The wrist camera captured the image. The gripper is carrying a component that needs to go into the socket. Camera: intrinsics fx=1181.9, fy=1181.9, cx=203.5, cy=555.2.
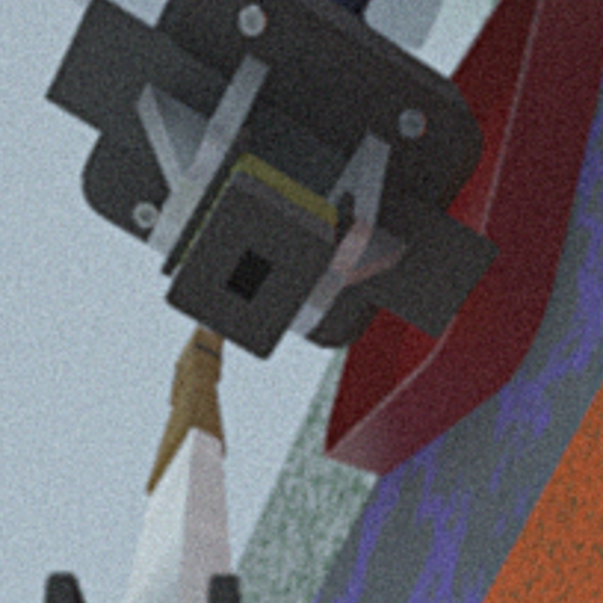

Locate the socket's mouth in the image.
(249, 275)
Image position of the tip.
(199, 348)
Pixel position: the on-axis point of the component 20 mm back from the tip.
(190, 427)
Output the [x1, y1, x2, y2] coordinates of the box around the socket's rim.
[224, 248, 274, 302]
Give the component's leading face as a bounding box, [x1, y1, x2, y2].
[178, 325, 221, 371]
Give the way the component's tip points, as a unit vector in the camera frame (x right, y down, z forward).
[0.04, -0.54, 0.84]
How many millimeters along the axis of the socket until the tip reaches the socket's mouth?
29.1 mm
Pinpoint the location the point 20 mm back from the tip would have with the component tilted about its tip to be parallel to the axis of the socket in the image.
(177, 415)
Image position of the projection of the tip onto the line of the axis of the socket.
(230, 347)
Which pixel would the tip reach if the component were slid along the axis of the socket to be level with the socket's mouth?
(223, 277)
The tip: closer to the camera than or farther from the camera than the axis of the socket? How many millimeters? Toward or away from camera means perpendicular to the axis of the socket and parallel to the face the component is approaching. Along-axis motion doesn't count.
1.2 mm farther
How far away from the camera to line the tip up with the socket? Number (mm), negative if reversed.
-1.2
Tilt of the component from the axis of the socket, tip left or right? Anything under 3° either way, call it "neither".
Left
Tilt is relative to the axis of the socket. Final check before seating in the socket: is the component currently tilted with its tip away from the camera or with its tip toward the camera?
It is tilted with its tip 2° toward the camera.
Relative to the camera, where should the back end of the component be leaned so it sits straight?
Toward the camera
